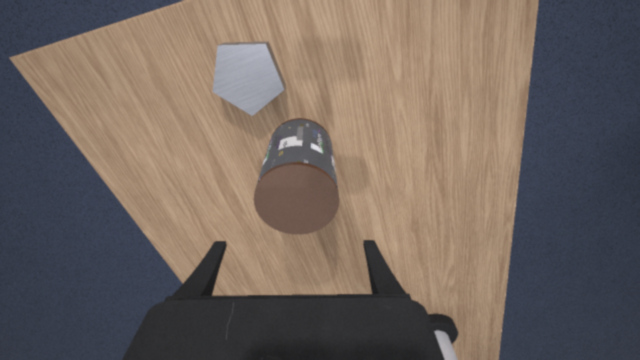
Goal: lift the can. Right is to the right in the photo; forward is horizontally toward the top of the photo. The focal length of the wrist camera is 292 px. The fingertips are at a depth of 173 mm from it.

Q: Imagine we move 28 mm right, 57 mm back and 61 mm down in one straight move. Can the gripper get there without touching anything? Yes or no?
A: Yes

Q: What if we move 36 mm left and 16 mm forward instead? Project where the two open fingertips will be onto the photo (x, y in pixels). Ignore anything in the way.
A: [156, 222] and [301, 221]

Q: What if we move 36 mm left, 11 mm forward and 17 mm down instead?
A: [172, 211] and [303, 211]

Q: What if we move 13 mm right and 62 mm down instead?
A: [263, 185] and [367, 185]

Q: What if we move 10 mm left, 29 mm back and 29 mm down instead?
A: [229, 244] and [341, 244]
